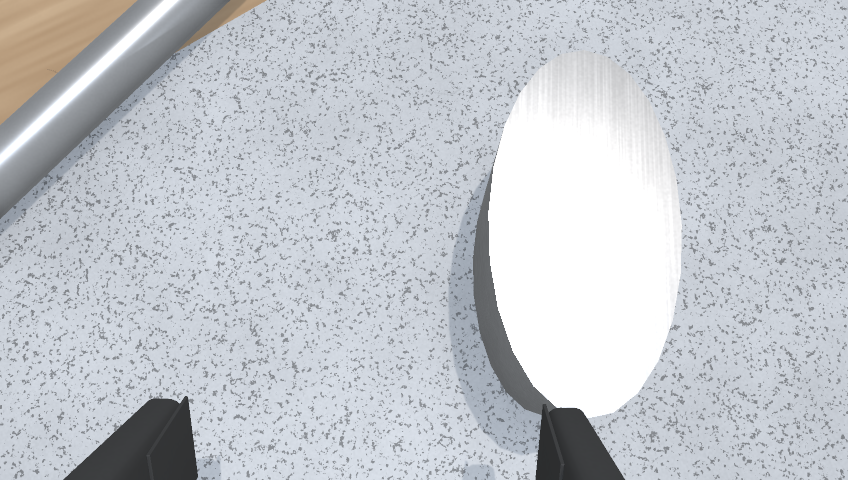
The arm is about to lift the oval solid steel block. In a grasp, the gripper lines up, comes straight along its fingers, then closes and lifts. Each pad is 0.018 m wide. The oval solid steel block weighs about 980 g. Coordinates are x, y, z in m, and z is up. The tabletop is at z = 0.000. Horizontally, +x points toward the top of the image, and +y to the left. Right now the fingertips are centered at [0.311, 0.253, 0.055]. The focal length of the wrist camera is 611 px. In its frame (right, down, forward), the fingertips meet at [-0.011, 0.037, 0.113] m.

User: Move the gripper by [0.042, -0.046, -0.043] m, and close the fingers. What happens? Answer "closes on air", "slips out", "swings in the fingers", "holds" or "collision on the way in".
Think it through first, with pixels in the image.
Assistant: Open fingertips: [436, 268] and [672, 273]
Their height above the table: 0.012 m
Way in: clear.
The fingers overlap it by 0.044 m from their tips.
Width at the pads: 0.042 m
Once gripped, the pads press on it head-on.
Weight: about 980 g
Center of mass: [563, 243]
The pads can hold that.
Answer: holds

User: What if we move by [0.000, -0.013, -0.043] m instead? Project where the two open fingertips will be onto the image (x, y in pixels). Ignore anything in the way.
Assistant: [306, 429] and [559, 435]

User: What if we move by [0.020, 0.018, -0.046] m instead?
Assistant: [196, 349] and [435, 354]

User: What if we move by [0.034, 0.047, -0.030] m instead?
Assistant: [60, 287] and [319, 293]

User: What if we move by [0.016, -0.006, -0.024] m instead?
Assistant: [265, 361] and [542, 367]
